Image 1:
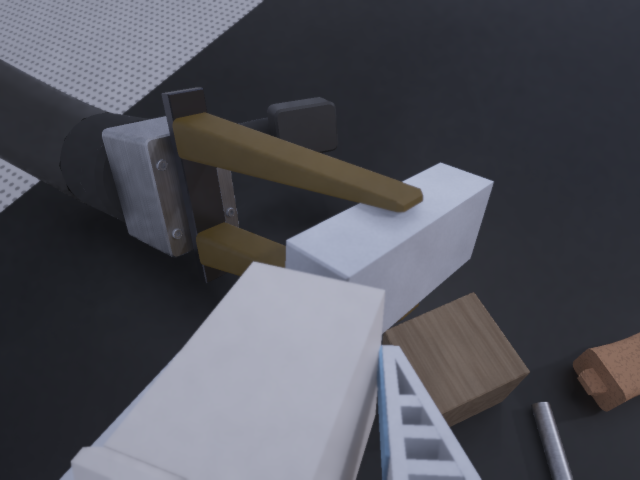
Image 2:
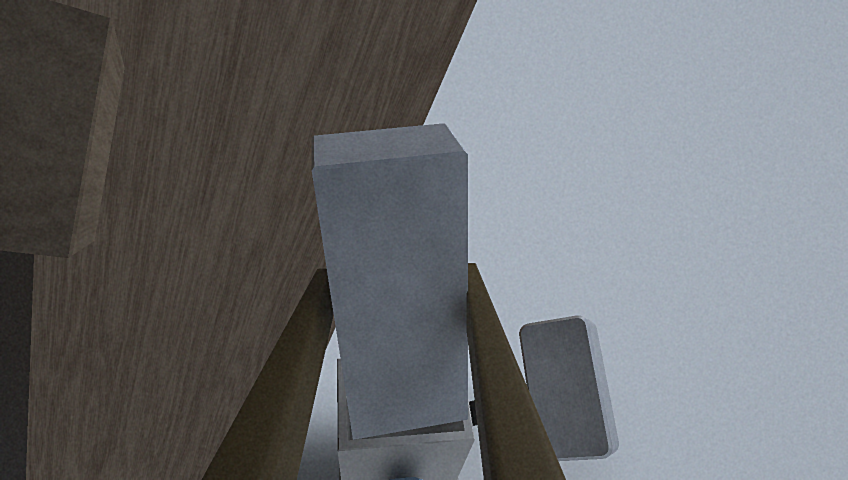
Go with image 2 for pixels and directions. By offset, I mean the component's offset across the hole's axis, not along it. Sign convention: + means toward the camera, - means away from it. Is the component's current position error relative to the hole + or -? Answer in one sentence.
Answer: The error is +.

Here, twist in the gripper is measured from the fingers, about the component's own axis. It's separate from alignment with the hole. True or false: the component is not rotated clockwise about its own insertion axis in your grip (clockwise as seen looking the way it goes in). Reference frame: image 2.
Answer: True

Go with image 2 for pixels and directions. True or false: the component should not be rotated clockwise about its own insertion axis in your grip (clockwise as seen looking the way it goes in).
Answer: False

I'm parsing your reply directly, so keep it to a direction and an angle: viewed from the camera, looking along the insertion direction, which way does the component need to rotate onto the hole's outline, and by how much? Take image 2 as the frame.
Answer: clockwise 4°

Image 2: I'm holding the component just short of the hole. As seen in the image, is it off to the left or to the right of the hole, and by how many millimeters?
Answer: To the right, 1.0 mm

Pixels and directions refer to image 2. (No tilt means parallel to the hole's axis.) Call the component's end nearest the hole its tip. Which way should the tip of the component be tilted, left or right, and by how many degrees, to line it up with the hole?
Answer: Left, 9 degrees

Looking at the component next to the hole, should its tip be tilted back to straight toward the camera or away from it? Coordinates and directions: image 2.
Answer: Its tip should be tilted back away from the camera.

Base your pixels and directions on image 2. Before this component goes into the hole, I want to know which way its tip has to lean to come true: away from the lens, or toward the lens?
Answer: Away from the lens

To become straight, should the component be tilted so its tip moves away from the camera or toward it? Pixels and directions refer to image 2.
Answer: It should be tilted so its tip moves away from the camera.
